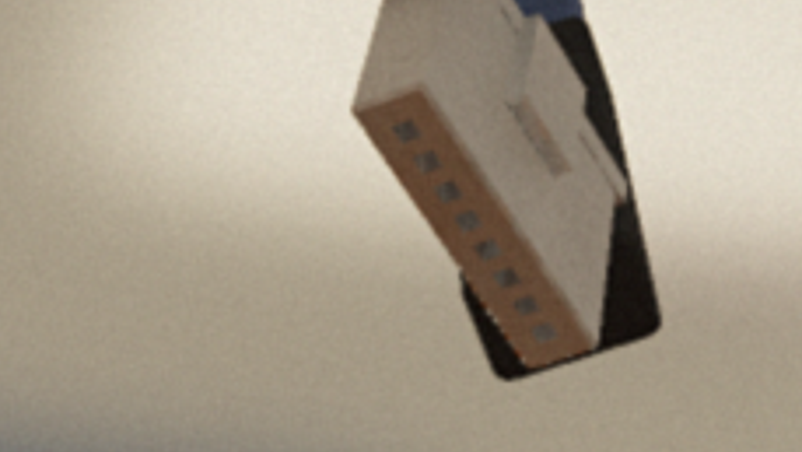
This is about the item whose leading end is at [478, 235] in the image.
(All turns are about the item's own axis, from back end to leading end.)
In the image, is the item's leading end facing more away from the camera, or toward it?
Toward
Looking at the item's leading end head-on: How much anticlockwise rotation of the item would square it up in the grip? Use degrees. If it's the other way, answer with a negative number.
-10
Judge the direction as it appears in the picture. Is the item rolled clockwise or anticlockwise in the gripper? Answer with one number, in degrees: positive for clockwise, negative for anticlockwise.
-10
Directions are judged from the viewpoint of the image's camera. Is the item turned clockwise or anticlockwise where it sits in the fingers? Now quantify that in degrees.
10 deg anticlockwise
